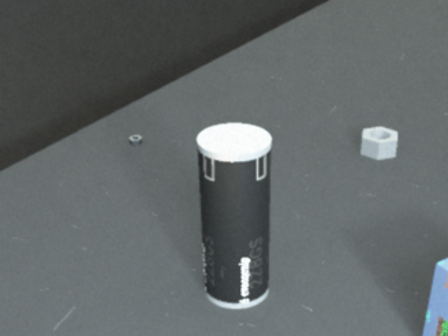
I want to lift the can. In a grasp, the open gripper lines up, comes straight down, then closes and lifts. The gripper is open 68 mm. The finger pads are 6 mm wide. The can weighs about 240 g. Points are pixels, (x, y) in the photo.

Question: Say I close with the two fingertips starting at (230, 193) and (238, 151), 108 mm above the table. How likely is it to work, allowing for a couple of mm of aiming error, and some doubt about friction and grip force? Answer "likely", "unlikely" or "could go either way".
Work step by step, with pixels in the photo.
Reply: Way in: clear.
The fingers overlap it by 26 mm from their tips.
Width at the pads: 52 mm
Once gripped, the pads press on it head-on.
Weight: about 240 g
Center of mass: (235, 219), 2 mm horizontally from the middle of where it's gripped
The pads can hold that.
Answer: likely
